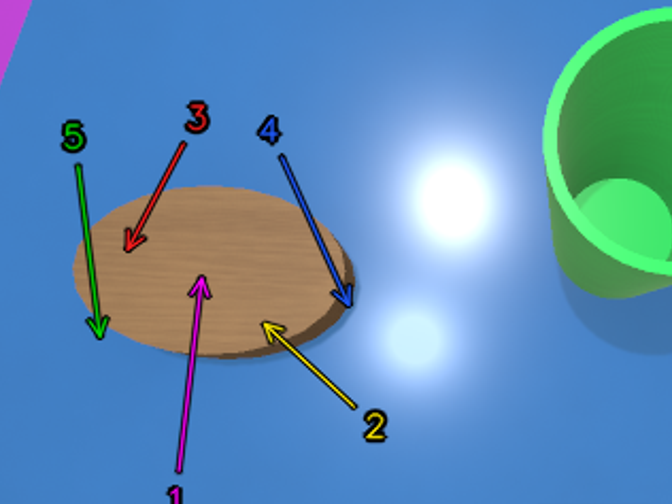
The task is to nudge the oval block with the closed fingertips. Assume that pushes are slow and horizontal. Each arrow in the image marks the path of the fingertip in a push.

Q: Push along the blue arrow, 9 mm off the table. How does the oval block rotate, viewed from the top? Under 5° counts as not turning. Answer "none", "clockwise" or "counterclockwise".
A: clockwise
